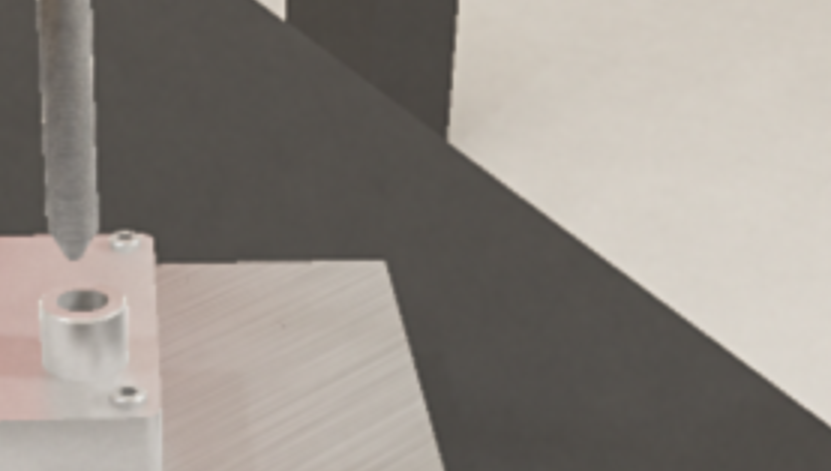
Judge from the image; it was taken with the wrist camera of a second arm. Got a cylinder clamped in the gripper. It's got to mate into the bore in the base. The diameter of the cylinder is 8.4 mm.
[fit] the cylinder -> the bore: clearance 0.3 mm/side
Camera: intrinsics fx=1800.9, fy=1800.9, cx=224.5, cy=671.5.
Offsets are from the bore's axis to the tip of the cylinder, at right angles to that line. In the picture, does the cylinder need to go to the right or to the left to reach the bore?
It needs to go to the right.

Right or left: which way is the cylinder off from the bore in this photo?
It's off to the left.

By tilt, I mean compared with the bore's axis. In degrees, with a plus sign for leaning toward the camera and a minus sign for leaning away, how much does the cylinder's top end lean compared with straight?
-3°

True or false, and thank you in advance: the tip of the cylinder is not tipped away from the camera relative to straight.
True

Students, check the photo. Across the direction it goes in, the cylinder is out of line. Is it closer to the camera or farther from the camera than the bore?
Farther
